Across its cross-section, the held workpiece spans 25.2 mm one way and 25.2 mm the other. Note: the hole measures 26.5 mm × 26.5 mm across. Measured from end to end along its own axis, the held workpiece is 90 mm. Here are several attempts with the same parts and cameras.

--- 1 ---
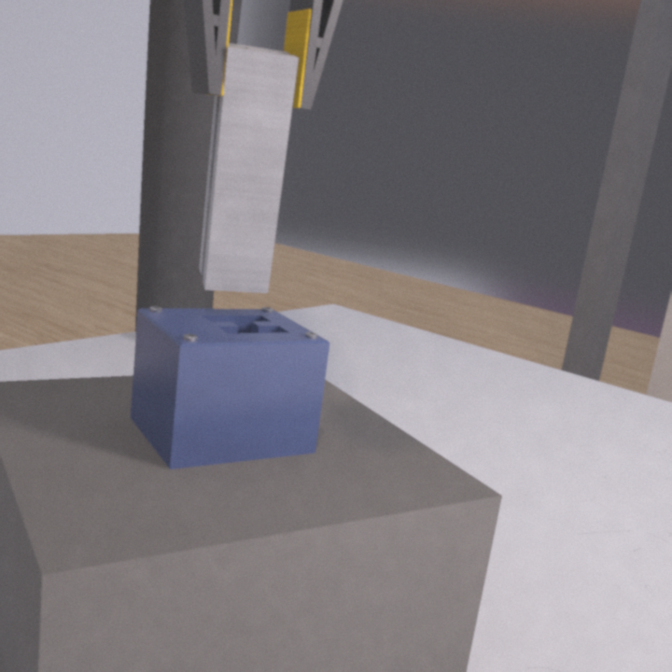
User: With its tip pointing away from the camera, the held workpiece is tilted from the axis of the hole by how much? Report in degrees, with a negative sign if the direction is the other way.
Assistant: 9

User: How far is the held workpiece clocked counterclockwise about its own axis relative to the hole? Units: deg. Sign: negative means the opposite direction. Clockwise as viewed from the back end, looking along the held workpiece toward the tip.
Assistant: -15

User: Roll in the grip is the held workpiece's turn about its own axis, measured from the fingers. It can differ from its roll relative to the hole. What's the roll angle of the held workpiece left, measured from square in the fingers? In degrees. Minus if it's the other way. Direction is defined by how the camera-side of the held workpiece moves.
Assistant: 14

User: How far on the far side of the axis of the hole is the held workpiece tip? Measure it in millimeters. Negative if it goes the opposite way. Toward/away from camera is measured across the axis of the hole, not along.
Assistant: 17

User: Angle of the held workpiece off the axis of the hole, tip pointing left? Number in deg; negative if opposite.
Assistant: 1

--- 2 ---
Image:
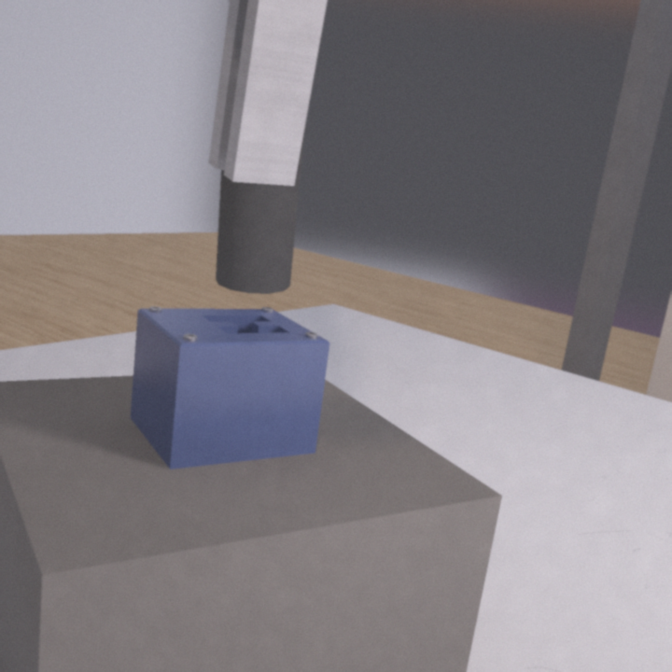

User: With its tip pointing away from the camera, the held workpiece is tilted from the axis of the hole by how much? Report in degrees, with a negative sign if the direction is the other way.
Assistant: 10

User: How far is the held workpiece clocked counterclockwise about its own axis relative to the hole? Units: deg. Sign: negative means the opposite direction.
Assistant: 0

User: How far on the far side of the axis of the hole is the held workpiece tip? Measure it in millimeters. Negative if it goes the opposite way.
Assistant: 6

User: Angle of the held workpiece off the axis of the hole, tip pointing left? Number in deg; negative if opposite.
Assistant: 3

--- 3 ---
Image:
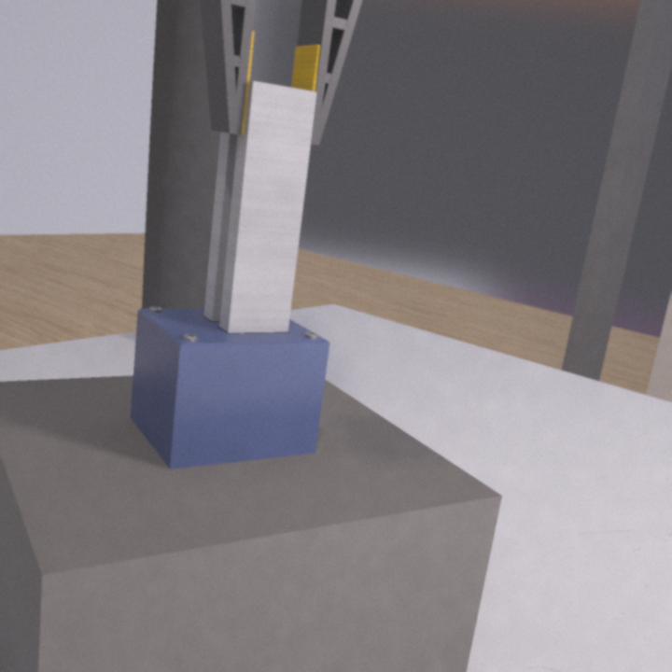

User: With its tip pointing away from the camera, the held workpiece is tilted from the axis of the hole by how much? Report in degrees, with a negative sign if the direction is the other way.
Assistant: 0

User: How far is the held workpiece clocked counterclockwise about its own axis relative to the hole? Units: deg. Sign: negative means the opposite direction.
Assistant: 0

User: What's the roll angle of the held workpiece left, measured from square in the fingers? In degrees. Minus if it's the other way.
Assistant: 0

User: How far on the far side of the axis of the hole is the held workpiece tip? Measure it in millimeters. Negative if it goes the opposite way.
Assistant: 0

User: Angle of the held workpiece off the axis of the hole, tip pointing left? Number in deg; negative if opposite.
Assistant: 0
